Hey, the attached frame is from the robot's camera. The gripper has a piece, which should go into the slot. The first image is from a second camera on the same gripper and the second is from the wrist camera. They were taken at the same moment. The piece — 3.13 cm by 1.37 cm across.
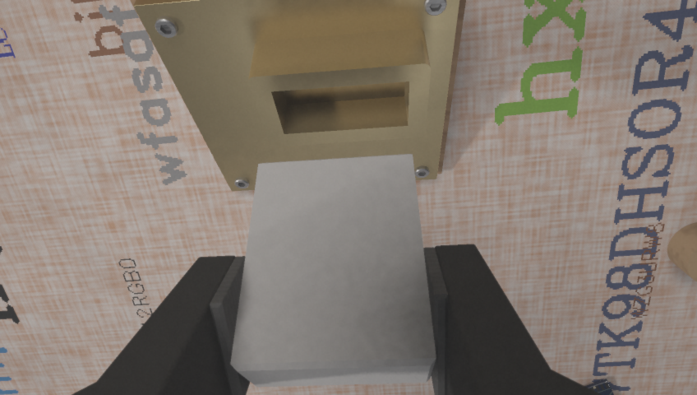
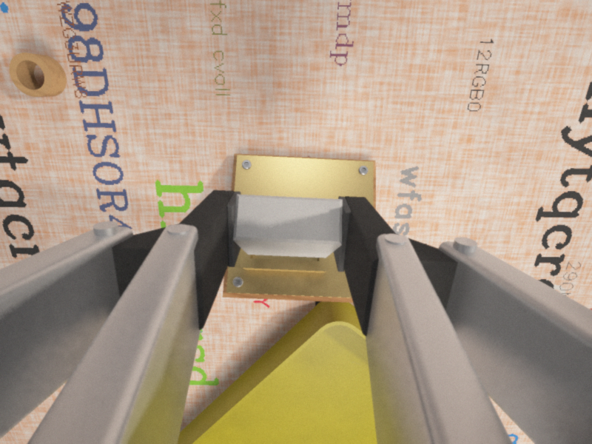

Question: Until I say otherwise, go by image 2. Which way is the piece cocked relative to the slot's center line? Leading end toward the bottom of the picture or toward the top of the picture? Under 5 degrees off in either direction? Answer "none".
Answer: none
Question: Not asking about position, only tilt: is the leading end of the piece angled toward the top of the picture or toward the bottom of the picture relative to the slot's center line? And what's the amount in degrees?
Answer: 0 degrees
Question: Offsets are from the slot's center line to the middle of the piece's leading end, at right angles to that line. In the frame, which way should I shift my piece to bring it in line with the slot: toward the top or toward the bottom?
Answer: top
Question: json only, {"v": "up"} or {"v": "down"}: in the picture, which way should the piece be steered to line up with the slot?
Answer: {"v": "up"}
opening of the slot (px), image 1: (342, 109)
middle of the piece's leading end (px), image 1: (338, 175)
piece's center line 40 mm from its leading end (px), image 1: (336, 370)
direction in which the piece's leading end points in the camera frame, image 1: [-0.01, -0.83, 0.56]
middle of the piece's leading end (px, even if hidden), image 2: (287, 239)
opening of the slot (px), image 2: (285, 244)
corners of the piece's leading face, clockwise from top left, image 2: (252, 223), (324, 226), (323, 255), (250, 252)
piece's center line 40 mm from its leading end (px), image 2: (288, 219)
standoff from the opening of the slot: 21.0 mm
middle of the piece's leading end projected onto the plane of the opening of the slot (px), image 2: (287, 245)
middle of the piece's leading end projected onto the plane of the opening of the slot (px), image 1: (338, 107)
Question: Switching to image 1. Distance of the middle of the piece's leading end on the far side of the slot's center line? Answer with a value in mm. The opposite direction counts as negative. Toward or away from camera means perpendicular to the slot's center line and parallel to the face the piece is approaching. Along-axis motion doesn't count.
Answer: -0.7
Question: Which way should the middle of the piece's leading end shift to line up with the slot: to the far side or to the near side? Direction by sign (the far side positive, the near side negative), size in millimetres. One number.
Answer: 0.7
